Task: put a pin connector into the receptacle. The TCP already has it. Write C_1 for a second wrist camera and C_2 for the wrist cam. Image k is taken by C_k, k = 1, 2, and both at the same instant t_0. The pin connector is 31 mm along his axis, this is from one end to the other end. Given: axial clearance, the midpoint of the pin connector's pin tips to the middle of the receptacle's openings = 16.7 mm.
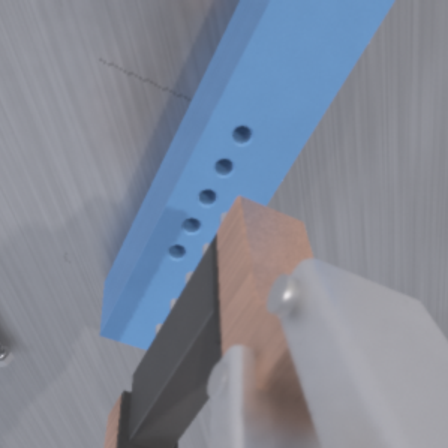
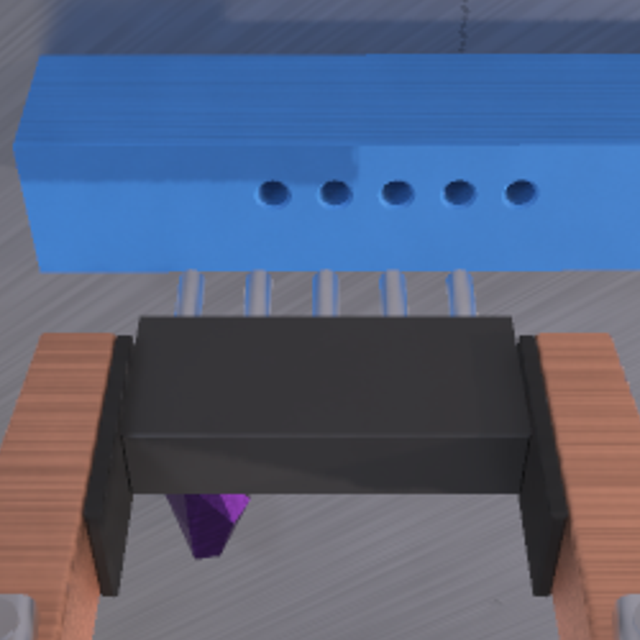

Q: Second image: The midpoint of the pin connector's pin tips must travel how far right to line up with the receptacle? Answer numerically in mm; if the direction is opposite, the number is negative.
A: 9.3
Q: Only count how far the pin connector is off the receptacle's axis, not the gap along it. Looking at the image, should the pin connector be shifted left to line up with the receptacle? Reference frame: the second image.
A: No
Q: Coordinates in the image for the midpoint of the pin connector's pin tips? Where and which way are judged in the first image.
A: (192, 277)
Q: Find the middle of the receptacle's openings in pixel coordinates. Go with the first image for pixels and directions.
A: (207, 198)
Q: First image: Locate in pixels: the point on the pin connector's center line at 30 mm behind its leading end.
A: (192, 381)
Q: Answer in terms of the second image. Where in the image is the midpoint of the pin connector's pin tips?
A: (325, 280)
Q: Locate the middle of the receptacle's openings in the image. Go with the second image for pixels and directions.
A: (396, 195)
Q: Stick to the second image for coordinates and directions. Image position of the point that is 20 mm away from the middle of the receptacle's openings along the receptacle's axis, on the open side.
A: (404, 297)
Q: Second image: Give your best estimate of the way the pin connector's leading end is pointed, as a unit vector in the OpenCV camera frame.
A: [0.00, -0.71, 0.71]
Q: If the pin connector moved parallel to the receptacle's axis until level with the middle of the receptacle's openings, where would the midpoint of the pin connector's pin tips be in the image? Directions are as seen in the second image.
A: (325, 196)
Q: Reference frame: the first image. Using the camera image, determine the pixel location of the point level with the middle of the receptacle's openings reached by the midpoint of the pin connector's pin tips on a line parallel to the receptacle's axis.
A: (190, 231)
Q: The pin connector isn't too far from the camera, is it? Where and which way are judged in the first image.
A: Yes, it is.
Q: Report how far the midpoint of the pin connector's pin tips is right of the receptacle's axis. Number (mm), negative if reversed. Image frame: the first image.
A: -4.4
